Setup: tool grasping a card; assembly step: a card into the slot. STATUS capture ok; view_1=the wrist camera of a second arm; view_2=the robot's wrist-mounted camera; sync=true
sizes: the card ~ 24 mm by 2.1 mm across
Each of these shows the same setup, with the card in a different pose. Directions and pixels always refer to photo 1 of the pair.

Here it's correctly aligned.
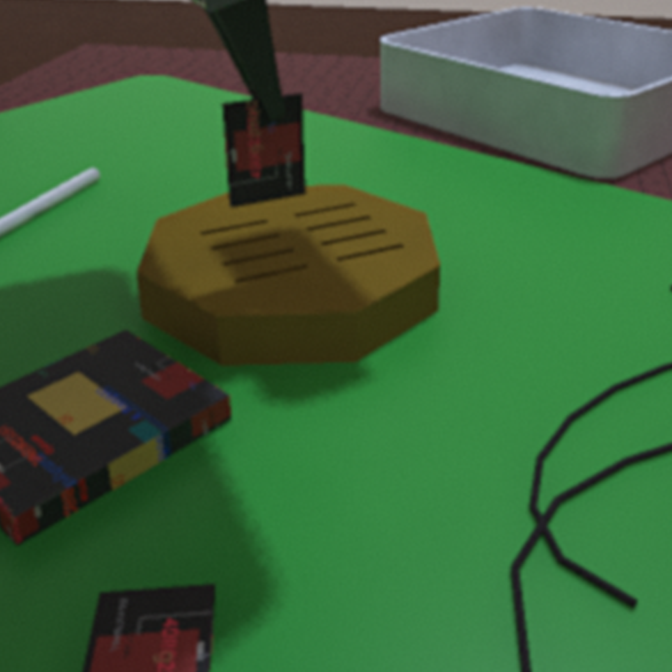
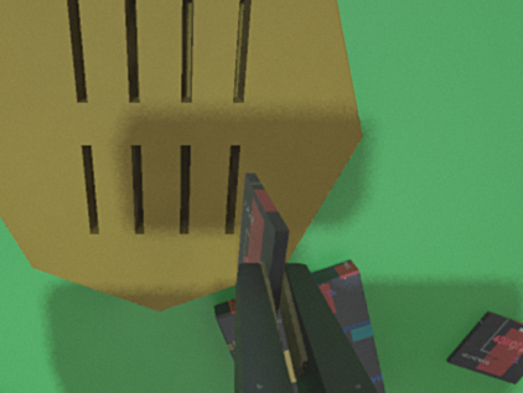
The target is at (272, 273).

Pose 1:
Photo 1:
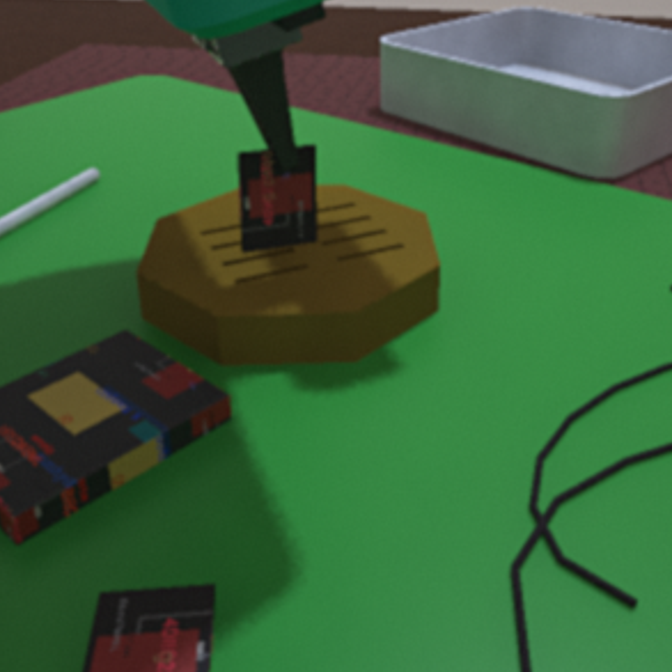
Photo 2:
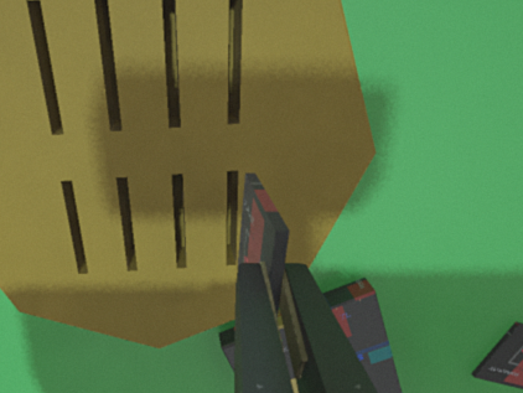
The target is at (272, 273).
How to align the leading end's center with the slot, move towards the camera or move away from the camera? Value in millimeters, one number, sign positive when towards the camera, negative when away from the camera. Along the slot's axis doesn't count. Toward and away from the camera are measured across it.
-1
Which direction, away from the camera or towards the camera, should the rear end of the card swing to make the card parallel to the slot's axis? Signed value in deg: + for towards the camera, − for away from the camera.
+1
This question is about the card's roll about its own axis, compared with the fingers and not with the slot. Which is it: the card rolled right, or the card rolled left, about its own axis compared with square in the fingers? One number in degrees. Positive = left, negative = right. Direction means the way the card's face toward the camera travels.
0
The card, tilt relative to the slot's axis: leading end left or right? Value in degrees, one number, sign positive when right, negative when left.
-1
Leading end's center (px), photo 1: (279, 246)

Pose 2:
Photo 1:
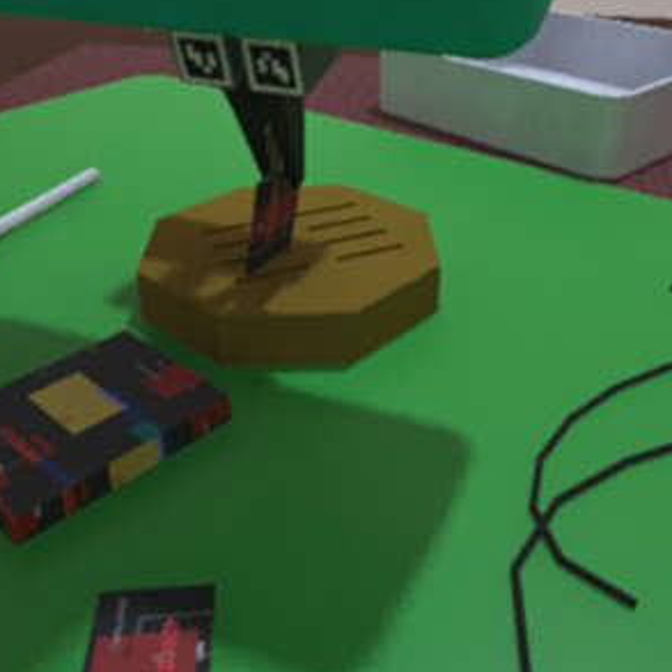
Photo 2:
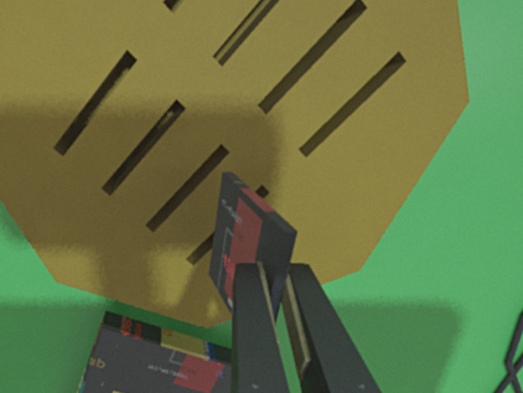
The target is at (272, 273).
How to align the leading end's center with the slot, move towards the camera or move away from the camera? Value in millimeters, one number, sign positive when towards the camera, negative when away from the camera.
+3
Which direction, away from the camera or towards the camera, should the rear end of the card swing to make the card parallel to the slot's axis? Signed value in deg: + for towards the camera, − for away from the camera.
-6
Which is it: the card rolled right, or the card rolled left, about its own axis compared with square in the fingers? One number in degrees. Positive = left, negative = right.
+5
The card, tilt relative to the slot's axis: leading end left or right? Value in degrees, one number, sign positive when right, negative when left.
-9
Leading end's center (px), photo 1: (268, 258)

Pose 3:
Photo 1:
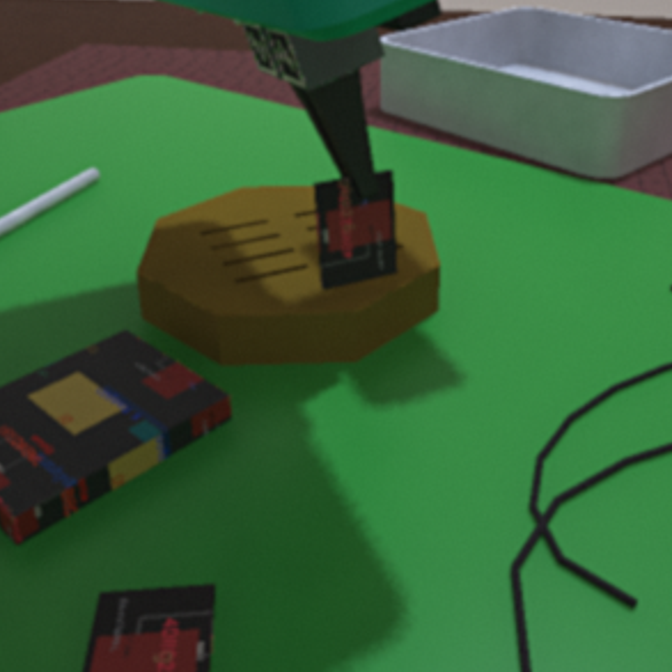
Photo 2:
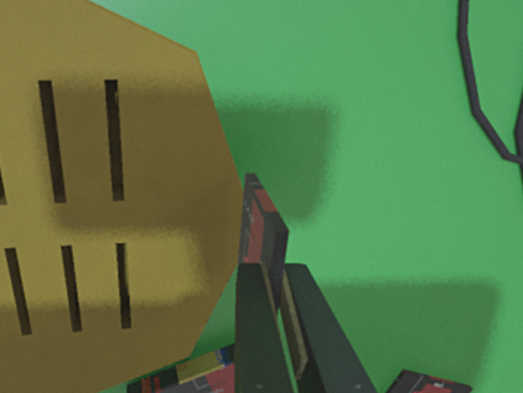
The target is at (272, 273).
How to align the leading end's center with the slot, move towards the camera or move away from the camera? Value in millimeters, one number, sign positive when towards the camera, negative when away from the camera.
-19
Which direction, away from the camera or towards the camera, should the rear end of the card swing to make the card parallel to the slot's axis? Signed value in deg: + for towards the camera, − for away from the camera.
+6
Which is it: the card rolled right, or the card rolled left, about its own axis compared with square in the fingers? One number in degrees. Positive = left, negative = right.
0
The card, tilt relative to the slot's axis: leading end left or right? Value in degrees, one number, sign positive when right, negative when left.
+2
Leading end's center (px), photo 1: (359, 280)

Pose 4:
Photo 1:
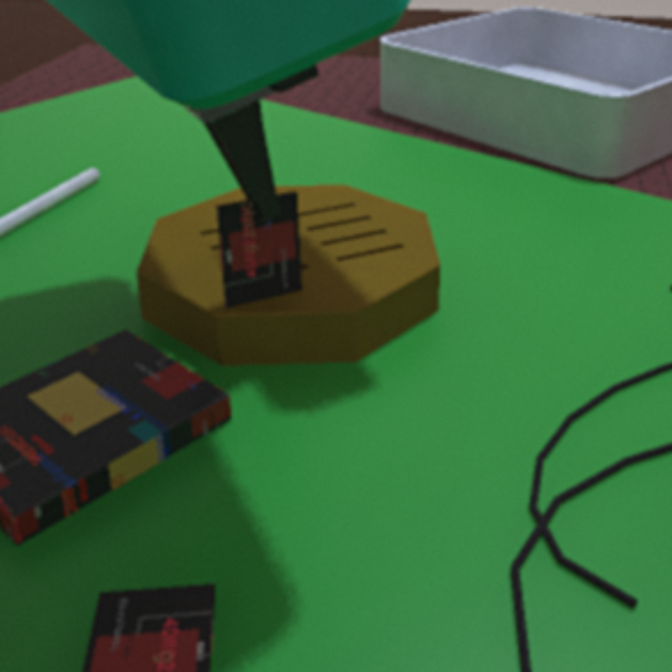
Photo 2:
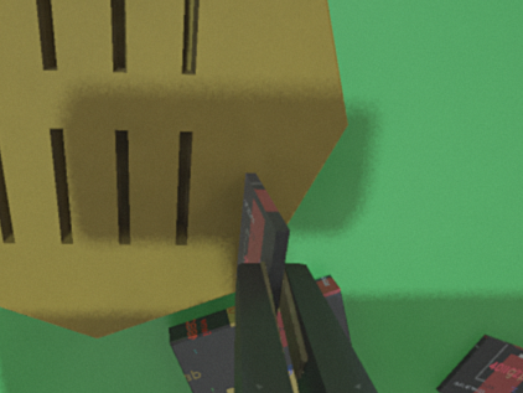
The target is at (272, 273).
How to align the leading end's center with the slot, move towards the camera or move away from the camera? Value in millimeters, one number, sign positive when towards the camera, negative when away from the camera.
-16
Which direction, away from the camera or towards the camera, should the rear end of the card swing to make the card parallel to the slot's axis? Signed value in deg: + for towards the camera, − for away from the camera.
+2
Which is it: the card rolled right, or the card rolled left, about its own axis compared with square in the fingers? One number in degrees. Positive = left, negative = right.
+1
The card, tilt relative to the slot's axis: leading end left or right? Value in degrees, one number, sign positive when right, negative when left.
+1
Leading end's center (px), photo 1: (264, 298)
